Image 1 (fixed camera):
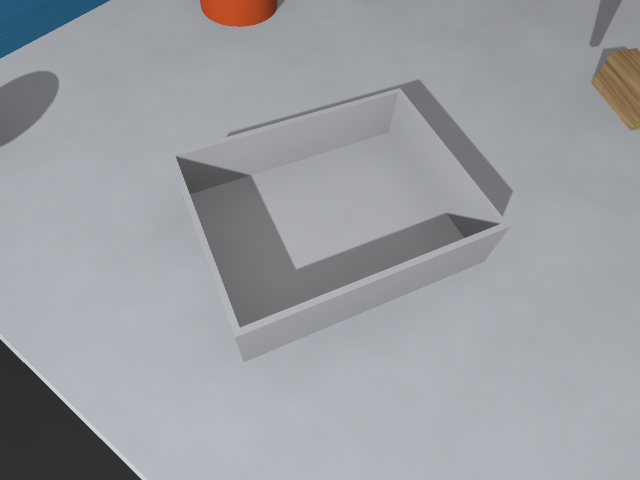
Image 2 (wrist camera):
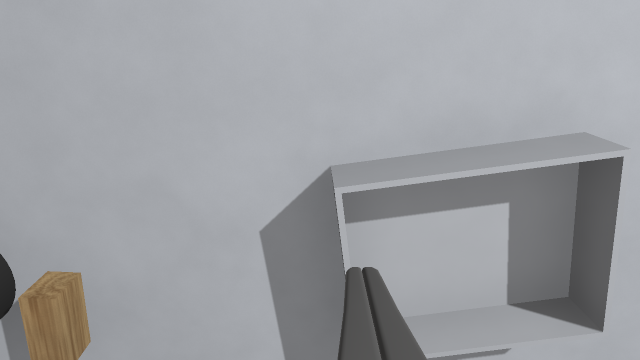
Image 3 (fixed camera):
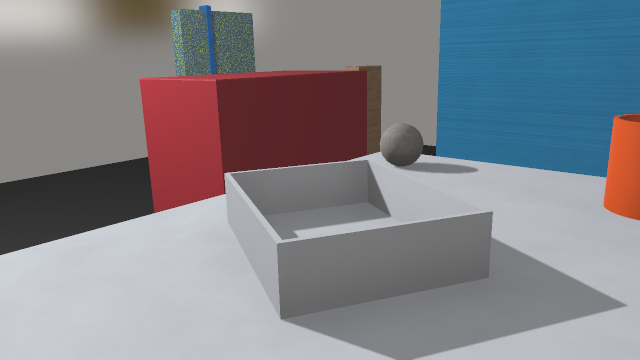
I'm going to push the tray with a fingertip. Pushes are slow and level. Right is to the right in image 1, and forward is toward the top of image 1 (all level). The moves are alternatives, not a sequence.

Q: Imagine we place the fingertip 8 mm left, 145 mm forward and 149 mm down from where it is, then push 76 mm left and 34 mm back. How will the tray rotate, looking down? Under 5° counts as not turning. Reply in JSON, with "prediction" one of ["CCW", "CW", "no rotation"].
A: {"prediction": "CCW"}

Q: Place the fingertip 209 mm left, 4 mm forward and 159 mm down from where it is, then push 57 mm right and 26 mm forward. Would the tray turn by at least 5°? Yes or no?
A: No

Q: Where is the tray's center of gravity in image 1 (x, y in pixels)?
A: [330, 215]

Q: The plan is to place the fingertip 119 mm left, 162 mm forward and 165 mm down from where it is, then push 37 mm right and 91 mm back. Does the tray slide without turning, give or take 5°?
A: No

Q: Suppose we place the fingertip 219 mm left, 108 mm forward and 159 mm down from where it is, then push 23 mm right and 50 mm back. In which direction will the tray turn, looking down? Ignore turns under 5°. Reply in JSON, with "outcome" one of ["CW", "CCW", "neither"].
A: {"outcome": "CCW"}
